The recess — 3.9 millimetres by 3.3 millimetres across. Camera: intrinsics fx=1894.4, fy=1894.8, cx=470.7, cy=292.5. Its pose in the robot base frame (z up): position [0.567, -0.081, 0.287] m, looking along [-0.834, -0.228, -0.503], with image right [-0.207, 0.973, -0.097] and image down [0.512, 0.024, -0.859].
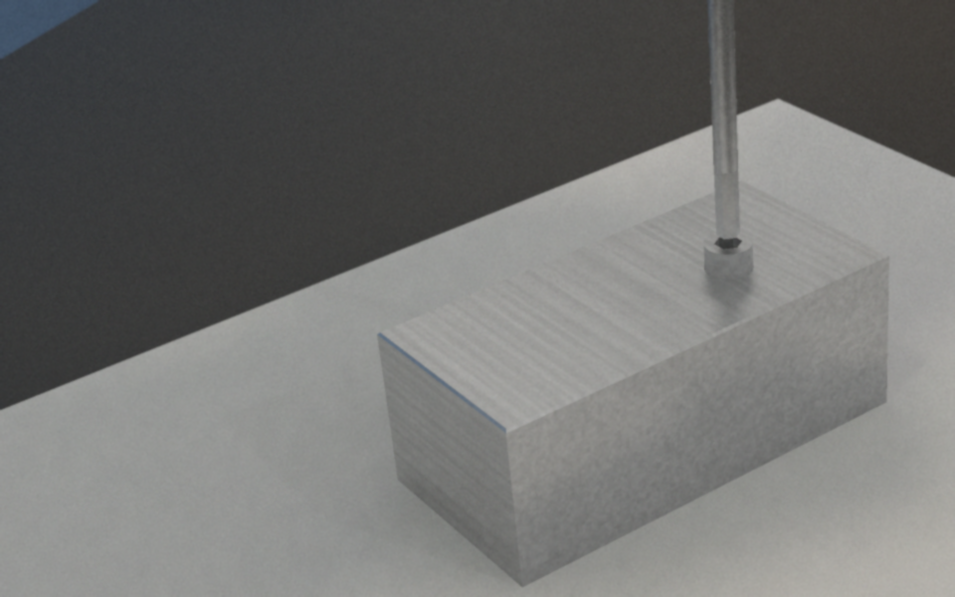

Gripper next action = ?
It's lined up and straight, so guide it straight in.
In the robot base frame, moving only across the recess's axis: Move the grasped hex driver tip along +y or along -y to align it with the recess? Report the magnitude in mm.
0 mm
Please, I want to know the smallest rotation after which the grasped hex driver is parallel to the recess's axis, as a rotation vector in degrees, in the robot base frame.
[0, 0, 0]
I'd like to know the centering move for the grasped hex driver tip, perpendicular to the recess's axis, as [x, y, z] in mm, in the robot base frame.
[-0.3, -0.1, 0.0]
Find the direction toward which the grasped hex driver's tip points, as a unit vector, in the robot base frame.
[0.00, 0.00, -1.00]
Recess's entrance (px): [728, 242]
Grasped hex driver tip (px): [728, 234]
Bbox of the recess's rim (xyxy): [714, 235, 741, 249]
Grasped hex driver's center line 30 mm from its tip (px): [721, 25]
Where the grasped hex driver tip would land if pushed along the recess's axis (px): [728, 243]
